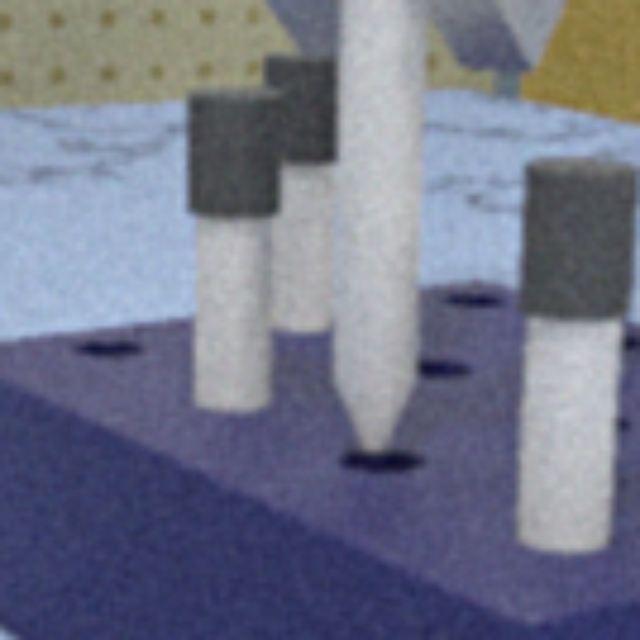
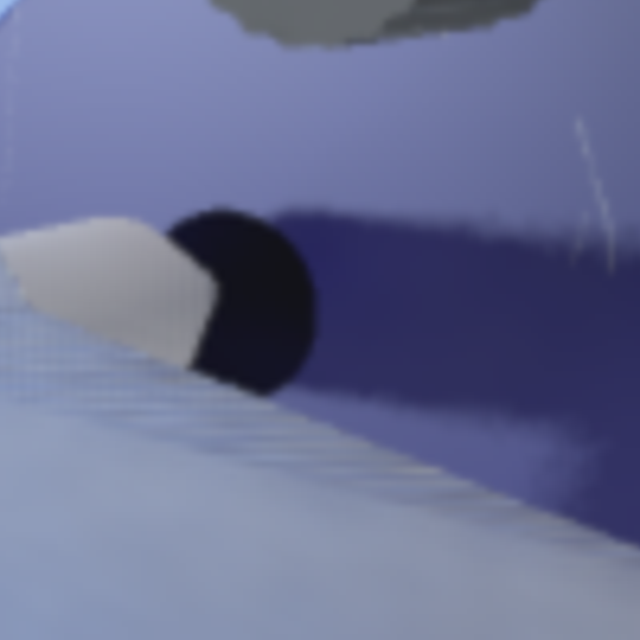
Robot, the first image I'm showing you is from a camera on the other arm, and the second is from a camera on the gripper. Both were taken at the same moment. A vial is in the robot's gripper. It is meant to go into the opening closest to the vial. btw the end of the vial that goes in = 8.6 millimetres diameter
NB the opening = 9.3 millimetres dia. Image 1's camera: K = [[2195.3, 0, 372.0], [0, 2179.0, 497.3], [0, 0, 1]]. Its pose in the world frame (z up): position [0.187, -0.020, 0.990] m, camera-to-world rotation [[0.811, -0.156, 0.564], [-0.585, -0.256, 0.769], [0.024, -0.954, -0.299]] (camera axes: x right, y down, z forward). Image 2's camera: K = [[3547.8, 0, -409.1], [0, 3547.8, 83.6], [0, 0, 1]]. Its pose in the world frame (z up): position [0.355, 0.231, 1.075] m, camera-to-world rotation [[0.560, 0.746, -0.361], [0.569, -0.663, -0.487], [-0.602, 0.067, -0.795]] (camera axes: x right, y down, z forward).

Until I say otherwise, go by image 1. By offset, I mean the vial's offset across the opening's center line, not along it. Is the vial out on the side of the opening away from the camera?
No

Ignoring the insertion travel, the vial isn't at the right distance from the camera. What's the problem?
It's too close to the camera.
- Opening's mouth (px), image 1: (381, 461)
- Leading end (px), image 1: (373, 448)
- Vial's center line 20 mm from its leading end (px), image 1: (377, 261)
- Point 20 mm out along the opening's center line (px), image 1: (386, 276)
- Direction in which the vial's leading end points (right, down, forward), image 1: [-0.02, 0.95, 0.30]
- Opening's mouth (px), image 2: (227, 306)
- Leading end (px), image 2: (194, 291)
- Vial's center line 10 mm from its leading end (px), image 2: (90, 316)
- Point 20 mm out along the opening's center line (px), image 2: (12, 361)
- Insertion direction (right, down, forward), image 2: [0.60, -0.07, 0.80]
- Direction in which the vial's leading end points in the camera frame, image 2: [0.60, -0.07, 0.80]
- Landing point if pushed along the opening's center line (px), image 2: (210, 287)
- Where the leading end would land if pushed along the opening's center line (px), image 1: (372, 463)
